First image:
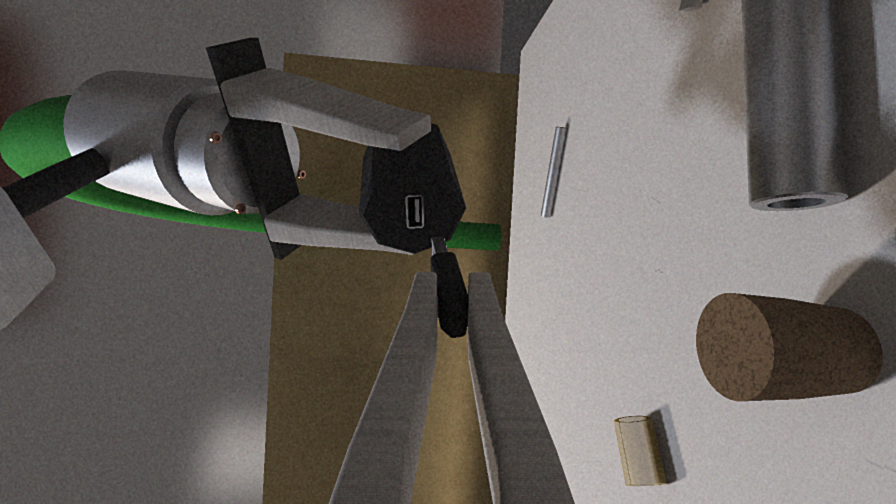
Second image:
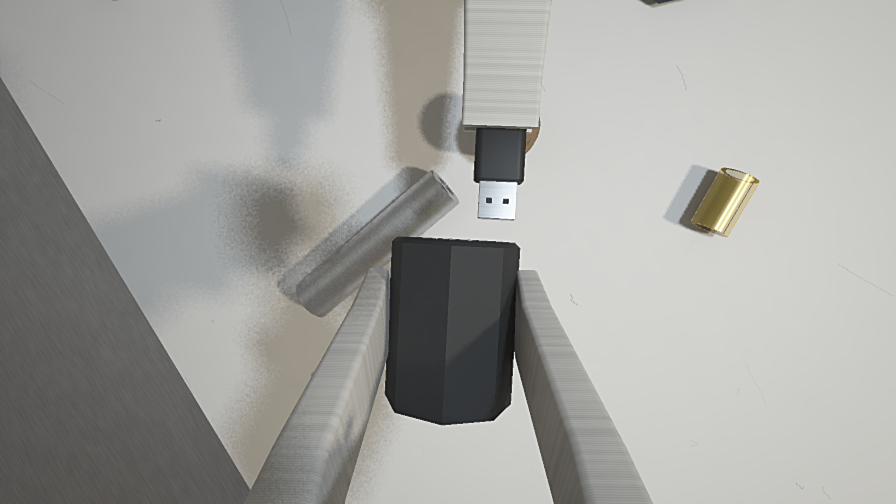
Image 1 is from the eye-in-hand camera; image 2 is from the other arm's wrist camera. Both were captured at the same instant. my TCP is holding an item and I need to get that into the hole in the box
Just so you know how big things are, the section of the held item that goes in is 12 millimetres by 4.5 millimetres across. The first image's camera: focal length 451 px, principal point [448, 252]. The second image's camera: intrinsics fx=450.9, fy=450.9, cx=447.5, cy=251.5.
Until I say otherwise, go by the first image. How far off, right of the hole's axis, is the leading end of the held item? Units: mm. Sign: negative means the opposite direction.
6.3
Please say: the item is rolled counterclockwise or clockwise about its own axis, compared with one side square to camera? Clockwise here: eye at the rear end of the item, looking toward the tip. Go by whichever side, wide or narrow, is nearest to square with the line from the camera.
clockwise
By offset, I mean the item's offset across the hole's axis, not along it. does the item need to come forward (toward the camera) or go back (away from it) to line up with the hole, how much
forward, 13.2 mm
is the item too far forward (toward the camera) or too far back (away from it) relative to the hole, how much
too far back, 13.2 mm
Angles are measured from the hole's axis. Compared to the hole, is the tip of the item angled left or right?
Left.
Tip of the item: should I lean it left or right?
Right.
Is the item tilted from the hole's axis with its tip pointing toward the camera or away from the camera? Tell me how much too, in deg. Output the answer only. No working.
0°
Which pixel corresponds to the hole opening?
[414, 212]
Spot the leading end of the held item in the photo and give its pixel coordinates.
[437, 249]
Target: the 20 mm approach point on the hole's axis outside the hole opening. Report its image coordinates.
[418, 243]
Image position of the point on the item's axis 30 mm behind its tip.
[452, 305]
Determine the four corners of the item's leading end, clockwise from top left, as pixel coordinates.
[431, 237], [443, 235], [444, 262], [432, 263]
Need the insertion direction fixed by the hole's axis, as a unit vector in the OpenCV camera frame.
[-0.12, -0.59, 0.80]
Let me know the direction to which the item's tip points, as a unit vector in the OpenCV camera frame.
[-0.17, -0.58, 0.80]
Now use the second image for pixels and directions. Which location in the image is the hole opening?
[454, 239]
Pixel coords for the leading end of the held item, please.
[496, 219]
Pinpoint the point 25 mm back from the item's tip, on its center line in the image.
[500, 142]
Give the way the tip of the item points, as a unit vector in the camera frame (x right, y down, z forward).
[-0.06, 1.00, -0.01]
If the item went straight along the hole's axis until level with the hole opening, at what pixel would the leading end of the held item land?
[494, 241]
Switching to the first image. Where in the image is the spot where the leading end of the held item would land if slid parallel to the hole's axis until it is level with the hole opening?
[436, 239]
